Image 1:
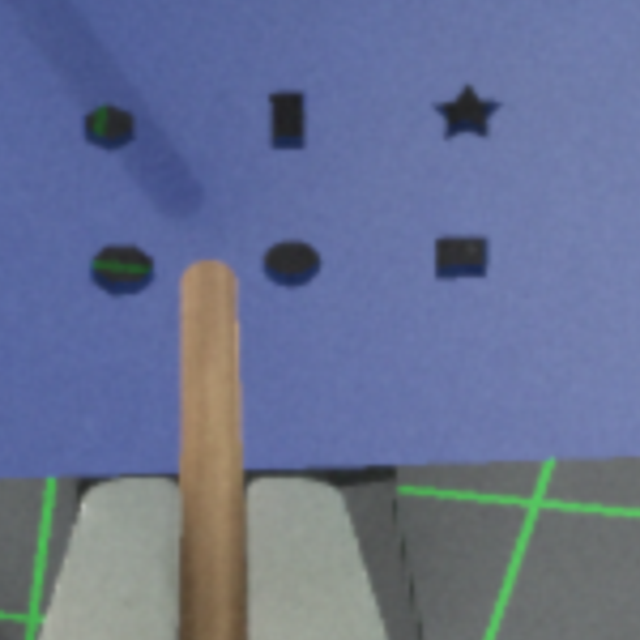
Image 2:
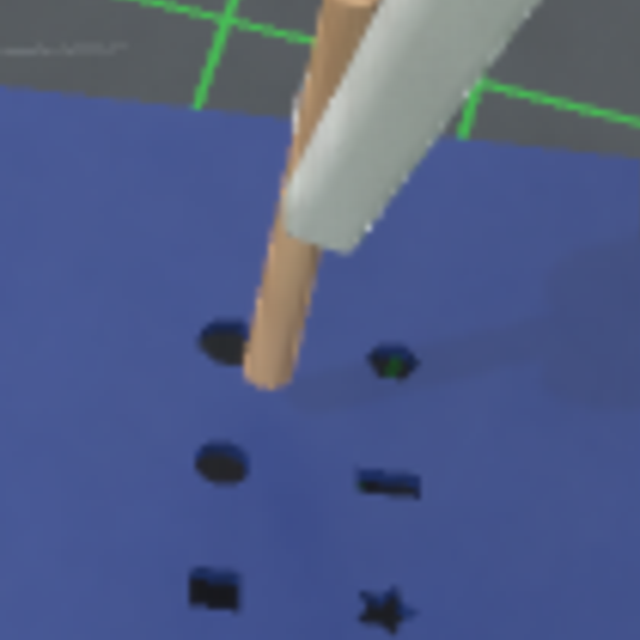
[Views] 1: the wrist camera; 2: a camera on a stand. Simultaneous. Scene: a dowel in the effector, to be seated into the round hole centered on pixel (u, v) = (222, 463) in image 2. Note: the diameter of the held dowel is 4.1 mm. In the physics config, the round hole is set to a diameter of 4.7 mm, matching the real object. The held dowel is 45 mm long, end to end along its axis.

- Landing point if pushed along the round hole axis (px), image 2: (259, 408)
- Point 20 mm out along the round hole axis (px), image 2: (257, 302)
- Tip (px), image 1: (208, 281)
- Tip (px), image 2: (268, 369)
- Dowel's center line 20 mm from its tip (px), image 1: (211, 483)
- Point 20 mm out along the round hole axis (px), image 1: (304, 453)
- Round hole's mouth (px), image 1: (291, 264)
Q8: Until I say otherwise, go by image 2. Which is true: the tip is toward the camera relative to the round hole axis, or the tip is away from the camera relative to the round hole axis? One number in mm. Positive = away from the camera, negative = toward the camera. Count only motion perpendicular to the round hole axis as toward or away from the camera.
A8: 7
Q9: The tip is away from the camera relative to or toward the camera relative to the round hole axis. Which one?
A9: Away
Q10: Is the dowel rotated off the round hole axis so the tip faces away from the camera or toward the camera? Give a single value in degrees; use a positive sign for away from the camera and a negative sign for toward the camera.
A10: 0
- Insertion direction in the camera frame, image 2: [0.00, 0.64, 0.77]
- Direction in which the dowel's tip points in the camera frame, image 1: [-0.01, -0.50, 0.86]
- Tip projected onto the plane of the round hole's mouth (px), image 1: (208, 239)
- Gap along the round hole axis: 5 mm
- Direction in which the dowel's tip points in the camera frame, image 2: [0.00, 0.64, 0.77]
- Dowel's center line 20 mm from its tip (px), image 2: (304, 206)
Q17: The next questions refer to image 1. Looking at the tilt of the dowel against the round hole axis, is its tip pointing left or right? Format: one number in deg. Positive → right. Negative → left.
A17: 0
